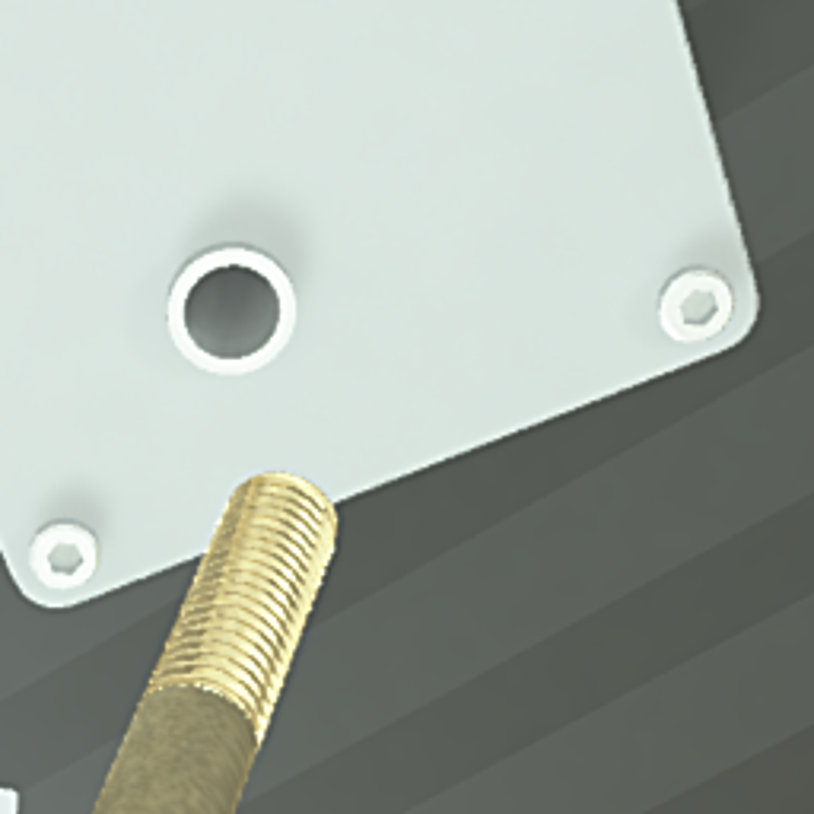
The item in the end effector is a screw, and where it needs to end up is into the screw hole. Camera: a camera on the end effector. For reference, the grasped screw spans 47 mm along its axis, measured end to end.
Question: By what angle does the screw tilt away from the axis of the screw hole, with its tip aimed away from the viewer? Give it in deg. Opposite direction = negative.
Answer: -7

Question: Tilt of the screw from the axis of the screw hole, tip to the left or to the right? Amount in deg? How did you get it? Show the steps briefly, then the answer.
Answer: Tip at [282, 518]
30 mm back along its center line: [171, 794]
If it were straight, that would be at [330, 720]
The difference has a component of 174.3 px to the left
At about 17.2 px/mm, that's 174.3 / 17.2 = 10.1 mm
Its back end leans asin(10.1 / 30) = 20° that way, so its tip points to the right
So: 20° right
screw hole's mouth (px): [231, 312]
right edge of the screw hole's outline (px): [279, 300]
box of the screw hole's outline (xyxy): [182, 264, 280, 359]
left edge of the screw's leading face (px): [230, 521]
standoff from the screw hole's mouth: 44.8 mm
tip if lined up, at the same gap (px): [278, 511]
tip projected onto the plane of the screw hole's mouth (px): [235, 318]
